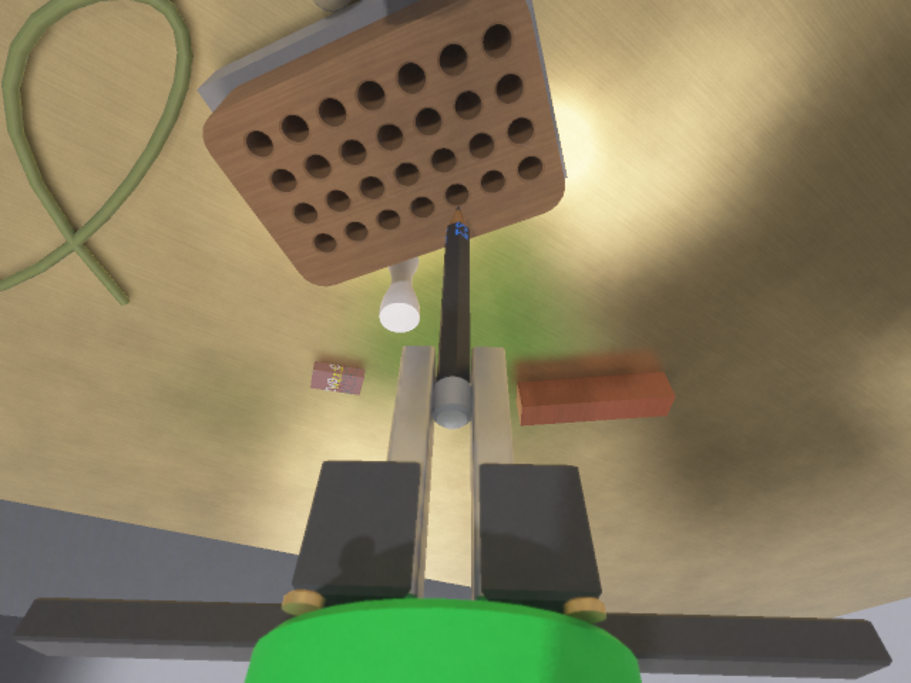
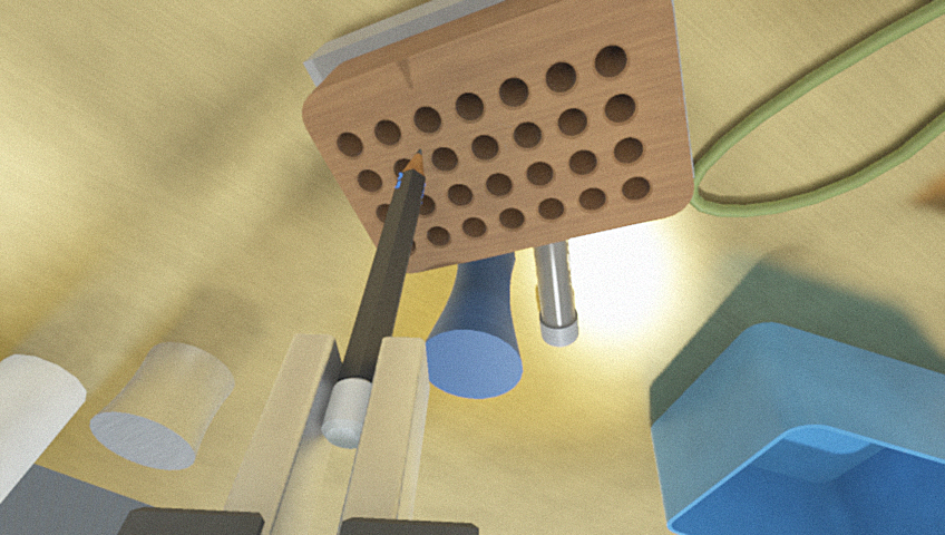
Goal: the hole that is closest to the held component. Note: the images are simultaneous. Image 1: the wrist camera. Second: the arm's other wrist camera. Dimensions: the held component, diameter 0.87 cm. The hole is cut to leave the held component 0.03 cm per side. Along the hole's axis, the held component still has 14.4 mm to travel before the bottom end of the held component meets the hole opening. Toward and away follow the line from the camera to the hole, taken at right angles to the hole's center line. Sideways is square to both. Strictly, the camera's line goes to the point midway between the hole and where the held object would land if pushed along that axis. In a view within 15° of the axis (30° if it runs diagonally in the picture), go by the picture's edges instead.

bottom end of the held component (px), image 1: (458, 207)
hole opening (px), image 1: (457, 196)
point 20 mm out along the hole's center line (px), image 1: (459, 222)
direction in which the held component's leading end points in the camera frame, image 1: [0.02, -0.69, 0.72]
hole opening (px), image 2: (426, 121)
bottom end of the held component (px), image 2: (420, 149)
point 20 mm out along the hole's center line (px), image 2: (414, 148)
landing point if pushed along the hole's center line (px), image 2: (428, 130)
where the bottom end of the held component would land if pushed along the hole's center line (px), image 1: (456, 188)
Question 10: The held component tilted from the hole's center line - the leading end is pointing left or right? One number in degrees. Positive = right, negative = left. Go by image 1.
4
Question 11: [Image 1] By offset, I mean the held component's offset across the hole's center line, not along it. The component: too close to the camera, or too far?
Too close
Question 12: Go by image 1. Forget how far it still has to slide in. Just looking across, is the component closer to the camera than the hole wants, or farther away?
closer
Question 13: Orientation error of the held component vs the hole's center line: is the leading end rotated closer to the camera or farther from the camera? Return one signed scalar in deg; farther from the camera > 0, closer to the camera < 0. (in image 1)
2
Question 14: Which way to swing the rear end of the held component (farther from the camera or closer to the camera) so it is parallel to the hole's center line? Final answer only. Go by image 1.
farther
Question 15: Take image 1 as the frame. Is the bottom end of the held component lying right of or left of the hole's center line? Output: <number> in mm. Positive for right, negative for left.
0
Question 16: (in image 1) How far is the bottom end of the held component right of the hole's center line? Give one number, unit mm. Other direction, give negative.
0
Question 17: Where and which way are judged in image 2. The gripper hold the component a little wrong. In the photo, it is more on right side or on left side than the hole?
Right side
